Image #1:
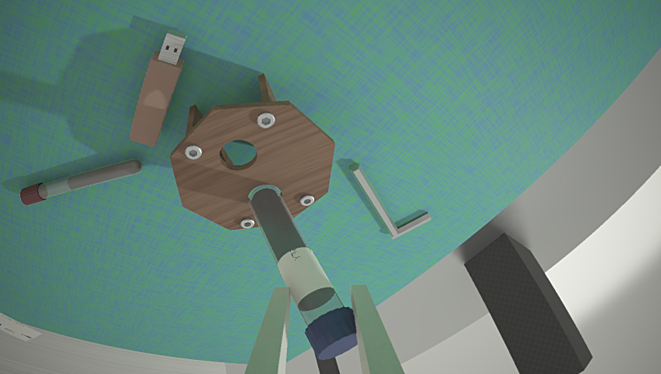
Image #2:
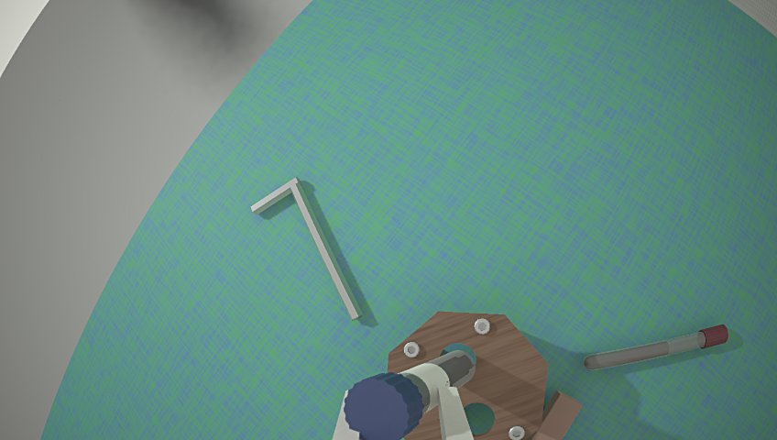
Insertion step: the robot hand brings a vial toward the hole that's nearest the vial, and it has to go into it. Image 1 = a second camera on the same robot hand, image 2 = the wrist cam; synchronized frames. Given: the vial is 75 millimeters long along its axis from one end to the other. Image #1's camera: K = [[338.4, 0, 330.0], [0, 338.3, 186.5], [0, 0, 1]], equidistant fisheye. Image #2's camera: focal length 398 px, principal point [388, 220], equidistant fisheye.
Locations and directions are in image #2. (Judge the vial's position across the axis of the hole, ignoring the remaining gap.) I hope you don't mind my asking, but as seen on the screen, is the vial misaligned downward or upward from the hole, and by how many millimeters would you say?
Downward, 2 mm
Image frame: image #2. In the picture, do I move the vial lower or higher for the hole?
Move it higher in the picture.
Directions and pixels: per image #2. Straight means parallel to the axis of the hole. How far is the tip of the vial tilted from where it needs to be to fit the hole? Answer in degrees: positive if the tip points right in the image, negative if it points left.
+12°
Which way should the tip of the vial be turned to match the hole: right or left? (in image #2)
Left
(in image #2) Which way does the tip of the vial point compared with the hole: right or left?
Right
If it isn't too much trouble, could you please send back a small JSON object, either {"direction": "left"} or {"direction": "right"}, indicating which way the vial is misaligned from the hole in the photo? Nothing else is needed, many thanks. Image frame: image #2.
{"direction": "right"}
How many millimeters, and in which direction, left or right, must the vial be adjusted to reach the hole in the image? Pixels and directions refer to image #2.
1 mm, left
